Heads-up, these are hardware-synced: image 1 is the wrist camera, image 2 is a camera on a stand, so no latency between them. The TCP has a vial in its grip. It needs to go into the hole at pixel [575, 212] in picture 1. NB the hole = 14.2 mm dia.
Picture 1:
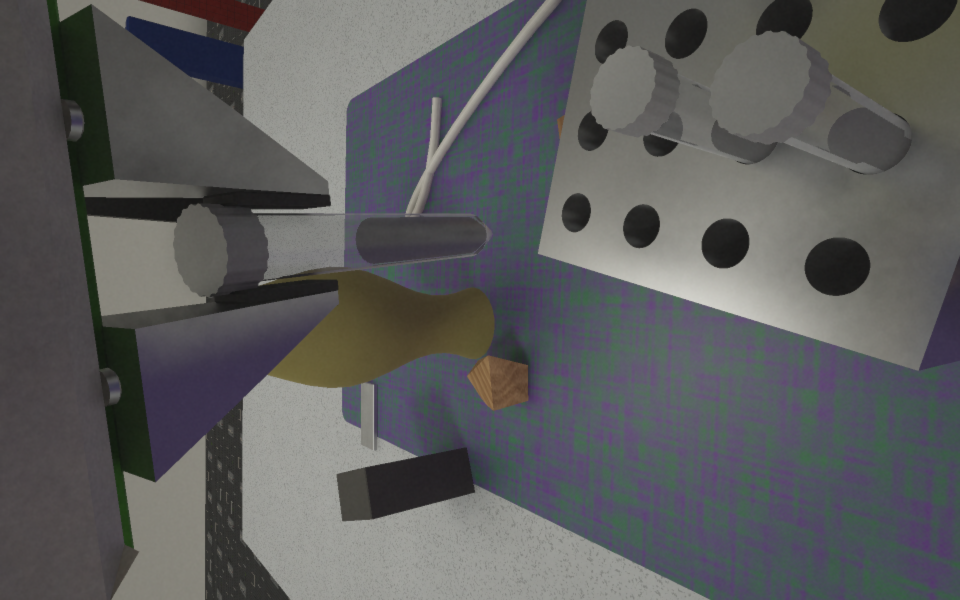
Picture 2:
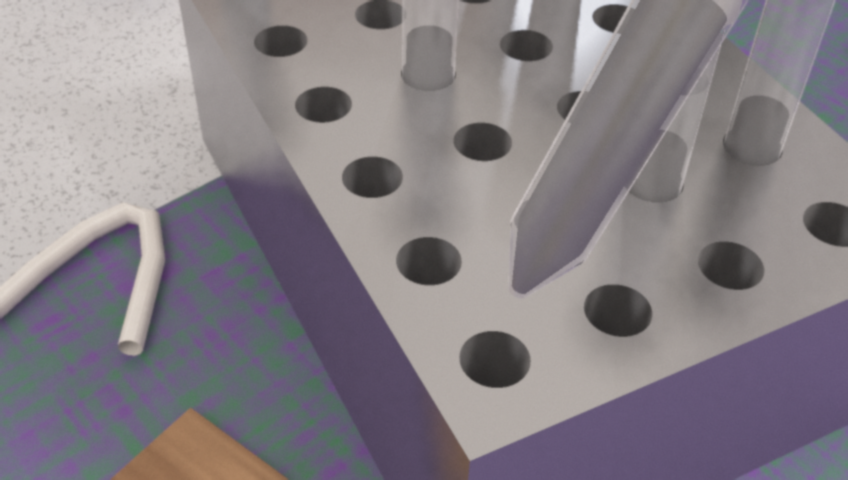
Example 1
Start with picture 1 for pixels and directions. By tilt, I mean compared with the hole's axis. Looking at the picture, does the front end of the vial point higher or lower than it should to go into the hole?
higher

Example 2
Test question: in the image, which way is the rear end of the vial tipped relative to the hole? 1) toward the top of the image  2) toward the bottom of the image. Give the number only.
2

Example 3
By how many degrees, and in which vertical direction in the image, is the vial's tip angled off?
4° up

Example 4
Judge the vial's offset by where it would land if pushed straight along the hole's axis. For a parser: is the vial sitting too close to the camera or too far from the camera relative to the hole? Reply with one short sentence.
It is too far from the camera.

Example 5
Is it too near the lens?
No

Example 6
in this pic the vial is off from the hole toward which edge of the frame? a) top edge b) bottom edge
b

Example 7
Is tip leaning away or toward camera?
away
